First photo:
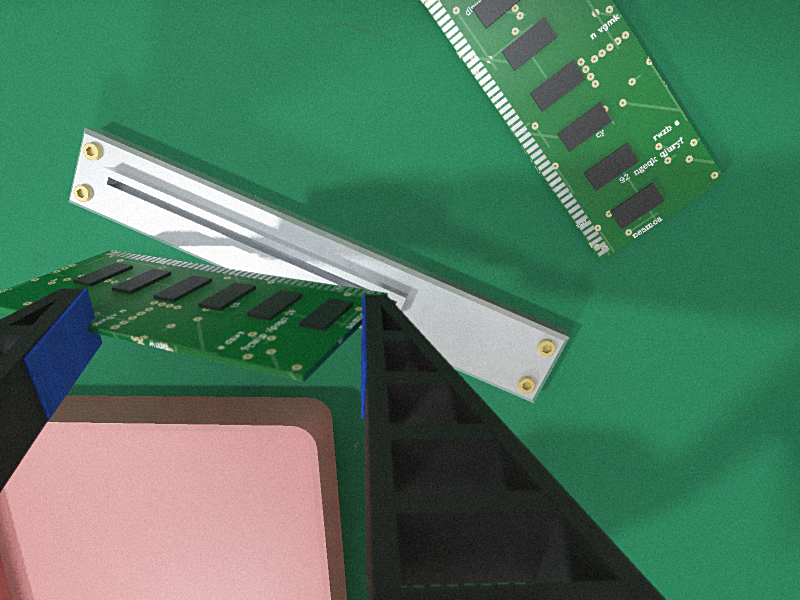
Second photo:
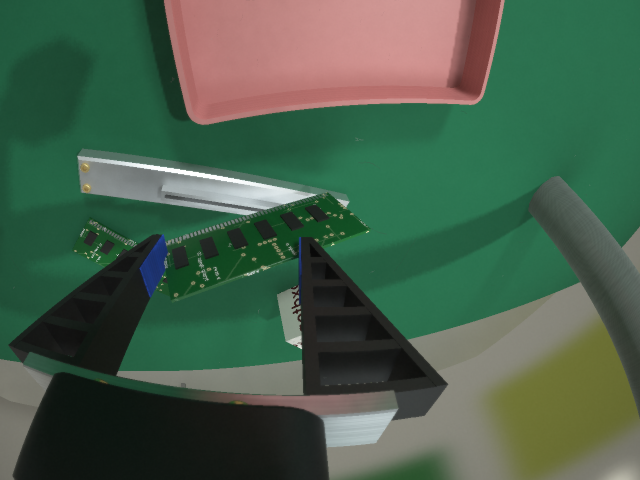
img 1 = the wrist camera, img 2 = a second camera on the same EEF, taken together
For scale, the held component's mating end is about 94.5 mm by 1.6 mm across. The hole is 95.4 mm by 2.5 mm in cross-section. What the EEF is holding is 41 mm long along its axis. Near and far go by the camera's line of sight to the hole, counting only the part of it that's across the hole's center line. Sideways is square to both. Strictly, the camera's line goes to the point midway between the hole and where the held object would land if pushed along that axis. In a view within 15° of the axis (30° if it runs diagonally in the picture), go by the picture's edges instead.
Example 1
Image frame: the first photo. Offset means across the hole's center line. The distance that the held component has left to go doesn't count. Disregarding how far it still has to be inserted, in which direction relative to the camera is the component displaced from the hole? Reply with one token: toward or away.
away
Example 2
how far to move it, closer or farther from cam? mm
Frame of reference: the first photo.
closer, 2.8 mm
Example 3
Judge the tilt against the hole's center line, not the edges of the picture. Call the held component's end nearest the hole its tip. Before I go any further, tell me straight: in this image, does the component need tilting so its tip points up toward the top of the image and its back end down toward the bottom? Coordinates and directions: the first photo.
No
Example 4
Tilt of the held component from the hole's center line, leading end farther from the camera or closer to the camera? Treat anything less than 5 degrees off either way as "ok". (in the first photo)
Closer
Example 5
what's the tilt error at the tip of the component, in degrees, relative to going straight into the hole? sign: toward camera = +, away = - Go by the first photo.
+18°
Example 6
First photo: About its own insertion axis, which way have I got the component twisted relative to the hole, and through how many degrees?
Counterclockwise, through 21 degrees.
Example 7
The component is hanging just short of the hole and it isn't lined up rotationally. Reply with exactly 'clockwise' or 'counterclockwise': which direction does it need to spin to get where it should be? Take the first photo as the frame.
clockwise
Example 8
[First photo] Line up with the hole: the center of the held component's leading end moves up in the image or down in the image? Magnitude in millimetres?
5.5 mm up
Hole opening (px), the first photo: x=251, y=242
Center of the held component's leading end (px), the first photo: x=235, y=271
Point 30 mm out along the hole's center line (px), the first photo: x=205, y=261
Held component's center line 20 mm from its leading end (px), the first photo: x=184, y=299
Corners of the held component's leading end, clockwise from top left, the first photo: x=116, y=250, x=379, y=291, x=379, y=296, x=118, y=255
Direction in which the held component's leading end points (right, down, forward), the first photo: [0.37, -0.39, 0.84]
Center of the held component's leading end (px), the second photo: x=248, y=215
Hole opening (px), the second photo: x=248, y=208
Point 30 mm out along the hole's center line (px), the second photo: x=252, y=248
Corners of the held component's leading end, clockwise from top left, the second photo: x=165, y=241, x=323, y=192, x=323, y=195, x=166, y=243
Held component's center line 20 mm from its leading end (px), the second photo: x=262, y=236
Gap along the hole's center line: 12.7 mm
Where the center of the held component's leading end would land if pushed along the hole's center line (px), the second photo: x=247, y=200
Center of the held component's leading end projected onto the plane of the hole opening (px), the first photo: x=252, y=262
